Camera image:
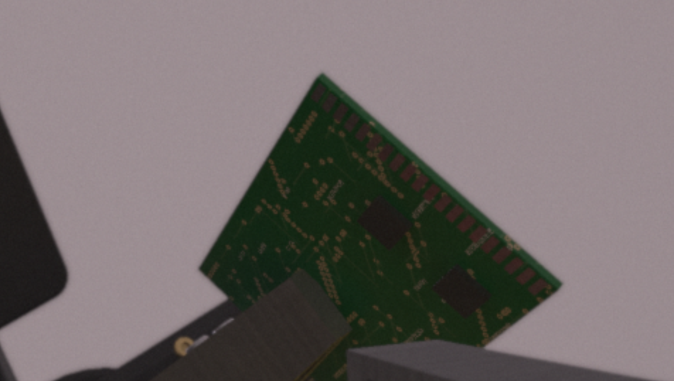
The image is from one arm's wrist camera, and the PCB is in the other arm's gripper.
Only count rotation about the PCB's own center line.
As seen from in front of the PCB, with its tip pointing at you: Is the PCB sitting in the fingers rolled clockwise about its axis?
no
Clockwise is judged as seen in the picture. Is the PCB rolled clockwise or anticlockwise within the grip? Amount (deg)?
anticlockwise, 11 deg
